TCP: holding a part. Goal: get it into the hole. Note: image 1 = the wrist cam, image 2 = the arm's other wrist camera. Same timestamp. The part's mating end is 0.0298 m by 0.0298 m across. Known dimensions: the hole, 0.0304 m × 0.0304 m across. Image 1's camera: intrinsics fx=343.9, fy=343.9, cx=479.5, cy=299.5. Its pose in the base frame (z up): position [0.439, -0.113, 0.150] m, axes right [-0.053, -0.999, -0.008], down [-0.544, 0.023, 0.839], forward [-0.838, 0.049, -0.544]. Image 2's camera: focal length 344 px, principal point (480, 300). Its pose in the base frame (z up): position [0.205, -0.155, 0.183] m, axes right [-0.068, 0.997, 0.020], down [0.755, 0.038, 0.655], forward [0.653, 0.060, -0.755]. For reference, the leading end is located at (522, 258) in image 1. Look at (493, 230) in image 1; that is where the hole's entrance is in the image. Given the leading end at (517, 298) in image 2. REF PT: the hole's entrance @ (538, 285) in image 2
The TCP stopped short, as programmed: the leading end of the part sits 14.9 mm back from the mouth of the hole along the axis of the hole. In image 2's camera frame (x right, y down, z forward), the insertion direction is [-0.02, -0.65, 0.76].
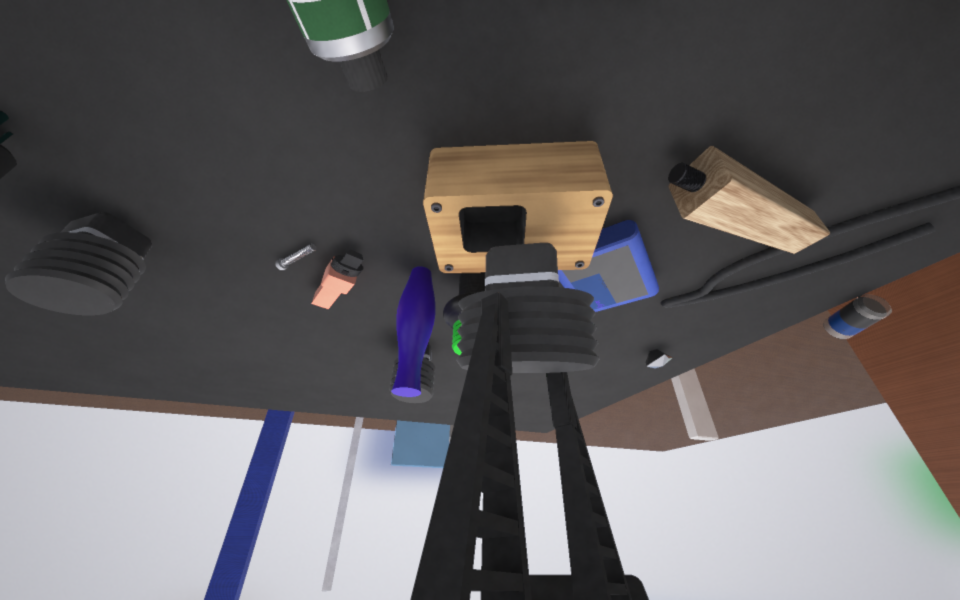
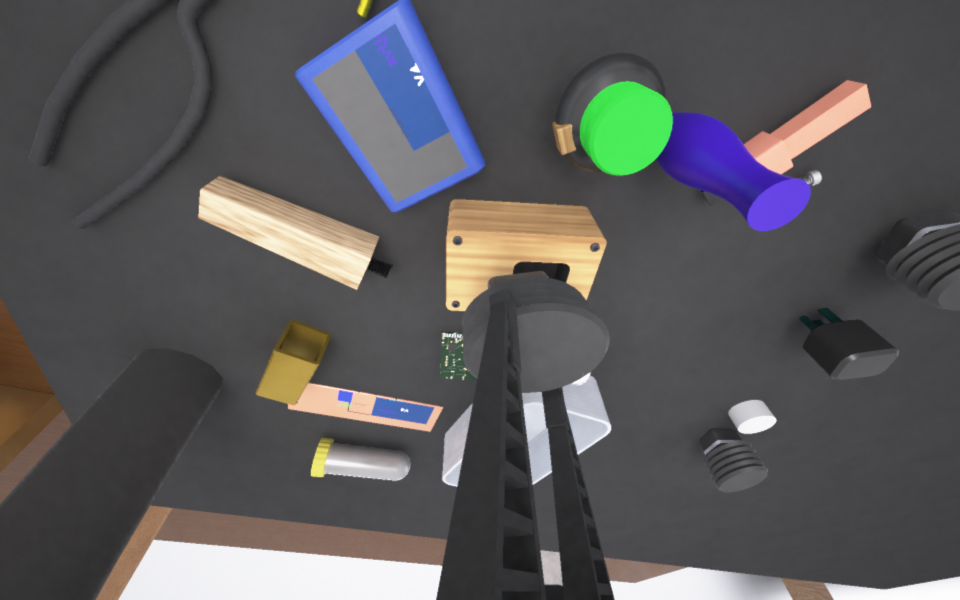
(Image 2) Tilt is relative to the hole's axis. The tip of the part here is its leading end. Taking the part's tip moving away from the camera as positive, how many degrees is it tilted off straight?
14°
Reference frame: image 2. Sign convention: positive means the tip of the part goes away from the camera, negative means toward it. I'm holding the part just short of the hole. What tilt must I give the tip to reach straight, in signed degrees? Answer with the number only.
-14
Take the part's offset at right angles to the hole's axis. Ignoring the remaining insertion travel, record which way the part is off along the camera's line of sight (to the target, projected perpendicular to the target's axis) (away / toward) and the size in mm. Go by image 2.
Toward, 6.4 mm
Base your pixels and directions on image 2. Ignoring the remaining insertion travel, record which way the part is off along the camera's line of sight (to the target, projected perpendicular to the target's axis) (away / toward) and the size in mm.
Toward, 6.4 mm
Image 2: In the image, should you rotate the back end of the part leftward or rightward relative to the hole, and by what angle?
Leftward, 6°
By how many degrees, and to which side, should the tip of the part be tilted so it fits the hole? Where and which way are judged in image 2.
6° to the right
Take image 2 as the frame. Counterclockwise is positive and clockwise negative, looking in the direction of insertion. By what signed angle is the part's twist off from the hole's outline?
+9°
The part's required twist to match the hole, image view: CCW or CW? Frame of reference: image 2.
CW
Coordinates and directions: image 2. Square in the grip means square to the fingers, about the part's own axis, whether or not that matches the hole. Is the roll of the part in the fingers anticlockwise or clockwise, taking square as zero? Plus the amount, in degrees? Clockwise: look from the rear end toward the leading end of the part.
Clockwise, 24°
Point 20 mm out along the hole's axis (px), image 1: (493, 264)
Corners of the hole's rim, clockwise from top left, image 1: (457, 207), (527, 204), (523, 251), (463, 253)
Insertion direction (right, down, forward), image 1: [0.01, -0.84, 0.54]
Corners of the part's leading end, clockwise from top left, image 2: (489, 277), (543, 271), (544, 317), (494, 323)
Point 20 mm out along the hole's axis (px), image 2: (544, 309)
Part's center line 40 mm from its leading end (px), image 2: (533, 341)
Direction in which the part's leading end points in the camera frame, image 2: [-0.06, -0.44, 0.89]
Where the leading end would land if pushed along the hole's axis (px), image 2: (515, 280)
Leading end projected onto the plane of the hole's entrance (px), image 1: (521, 233)
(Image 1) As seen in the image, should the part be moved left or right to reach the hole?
Left
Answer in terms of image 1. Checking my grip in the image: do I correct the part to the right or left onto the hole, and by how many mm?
Left, 13.1 mm
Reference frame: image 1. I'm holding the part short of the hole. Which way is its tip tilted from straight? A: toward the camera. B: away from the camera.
A
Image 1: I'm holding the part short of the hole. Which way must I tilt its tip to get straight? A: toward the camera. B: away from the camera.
B
